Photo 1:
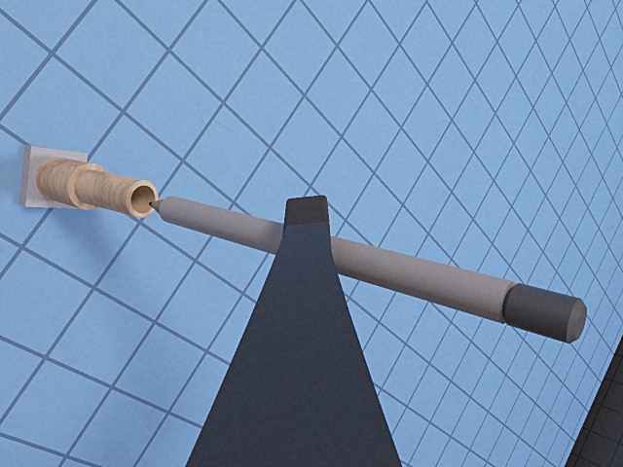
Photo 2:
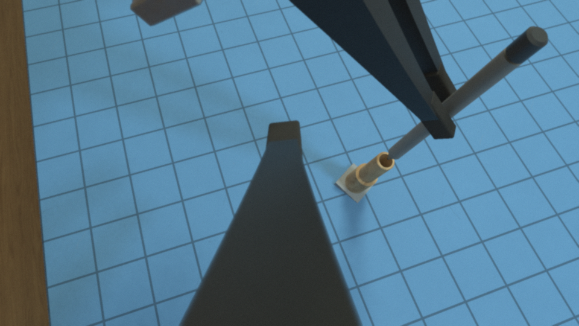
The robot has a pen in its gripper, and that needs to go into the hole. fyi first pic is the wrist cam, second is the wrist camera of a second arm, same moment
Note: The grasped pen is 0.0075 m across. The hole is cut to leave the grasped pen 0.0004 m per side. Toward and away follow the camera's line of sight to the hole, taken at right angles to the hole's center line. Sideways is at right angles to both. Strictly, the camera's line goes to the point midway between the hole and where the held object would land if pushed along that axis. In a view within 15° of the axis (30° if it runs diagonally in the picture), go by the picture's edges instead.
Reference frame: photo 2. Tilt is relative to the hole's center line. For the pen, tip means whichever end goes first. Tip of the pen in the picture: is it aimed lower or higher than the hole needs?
lower
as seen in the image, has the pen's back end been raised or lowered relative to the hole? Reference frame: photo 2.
it's been raised.
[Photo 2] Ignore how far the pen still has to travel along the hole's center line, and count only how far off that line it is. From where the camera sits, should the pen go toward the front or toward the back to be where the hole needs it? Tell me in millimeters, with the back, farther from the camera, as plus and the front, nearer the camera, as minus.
+0.7 mm
